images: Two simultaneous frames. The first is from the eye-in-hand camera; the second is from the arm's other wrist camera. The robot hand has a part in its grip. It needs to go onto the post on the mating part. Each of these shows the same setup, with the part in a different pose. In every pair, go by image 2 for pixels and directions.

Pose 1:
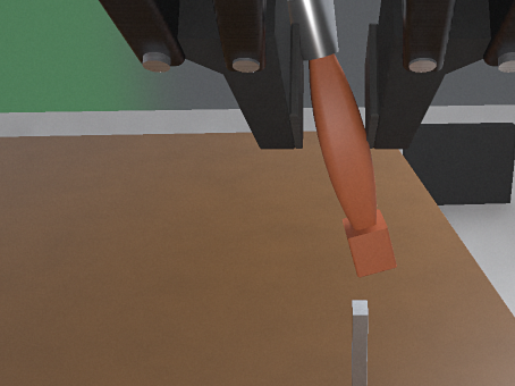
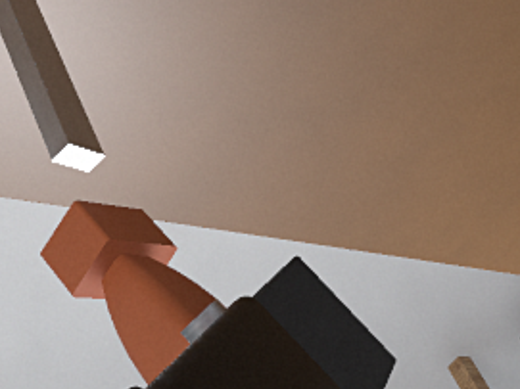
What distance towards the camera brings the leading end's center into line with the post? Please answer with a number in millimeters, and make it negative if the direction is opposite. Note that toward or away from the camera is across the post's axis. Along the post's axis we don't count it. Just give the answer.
3
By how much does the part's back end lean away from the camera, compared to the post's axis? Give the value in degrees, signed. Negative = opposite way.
-8
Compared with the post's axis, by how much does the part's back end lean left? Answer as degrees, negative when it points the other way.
-12
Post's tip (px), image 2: (79, 158)

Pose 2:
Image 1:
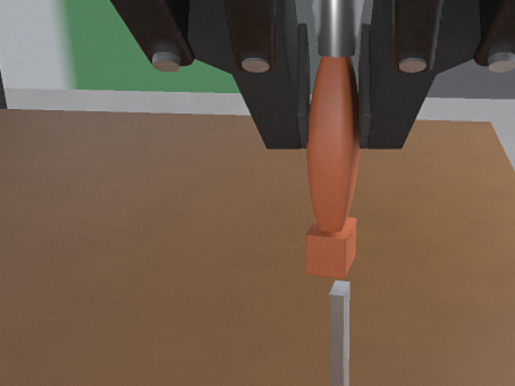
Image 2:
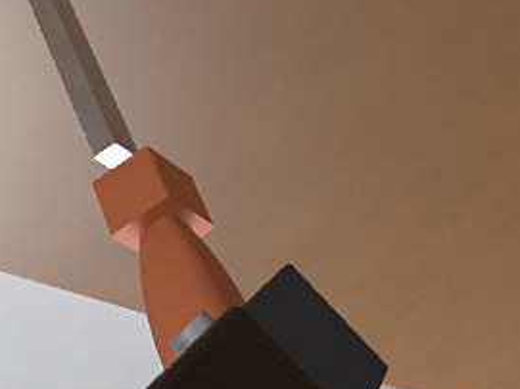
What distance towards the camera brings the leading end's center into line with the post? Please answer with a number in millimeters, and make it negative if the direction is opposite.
-1
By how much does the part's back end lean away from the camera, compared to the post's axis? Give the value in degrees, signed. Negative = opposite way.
1
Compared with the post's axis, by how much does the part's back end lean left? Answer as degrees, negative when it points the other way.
1
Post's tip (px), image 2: (118, 159)

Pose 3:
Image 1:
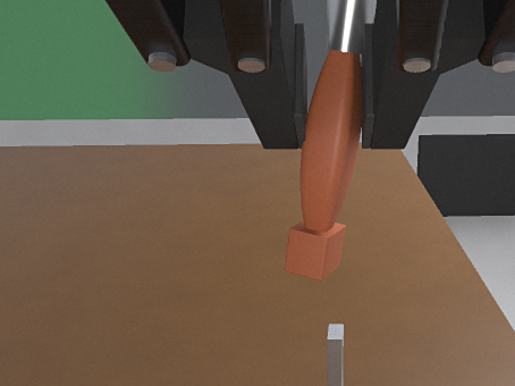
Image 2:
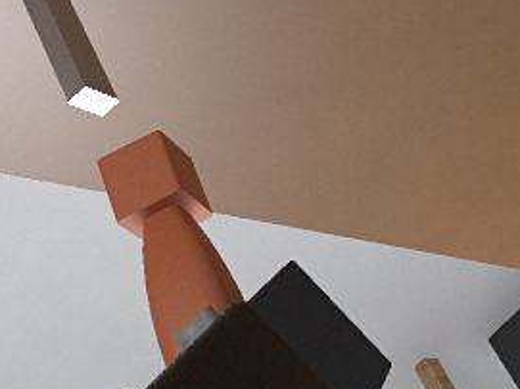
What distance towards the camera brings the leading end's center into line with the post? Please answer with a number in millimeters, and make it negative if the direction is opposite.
-6
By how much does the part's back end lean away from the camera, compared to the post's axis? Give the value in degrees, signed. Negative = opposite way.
8
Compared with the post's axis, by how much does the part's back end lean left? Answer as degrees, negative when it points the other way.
5
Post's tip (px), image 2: (94, 101)

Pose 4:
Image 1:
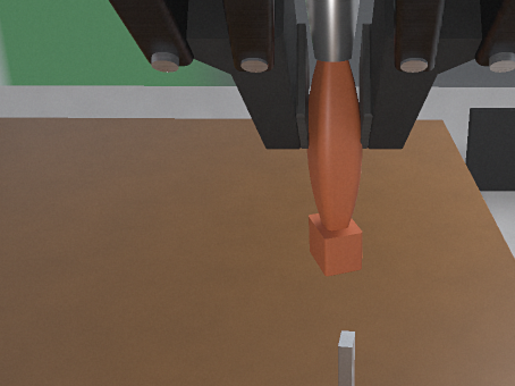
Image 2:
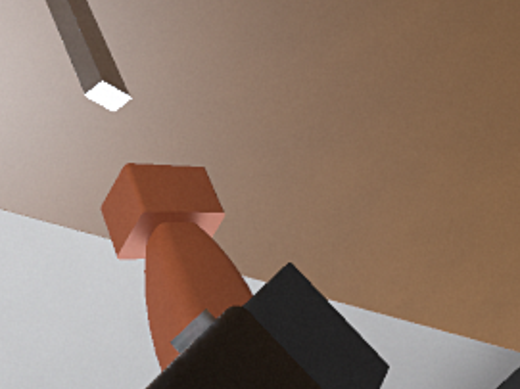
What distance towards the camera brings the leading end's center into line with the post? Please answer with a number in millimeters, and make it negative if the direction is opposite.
-5
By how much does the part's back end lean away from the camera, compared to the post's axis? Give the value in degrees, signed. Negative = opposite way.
-4
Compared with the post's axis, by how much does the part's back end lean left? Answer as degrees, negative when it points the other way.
2
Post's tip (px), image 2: (108, 96)
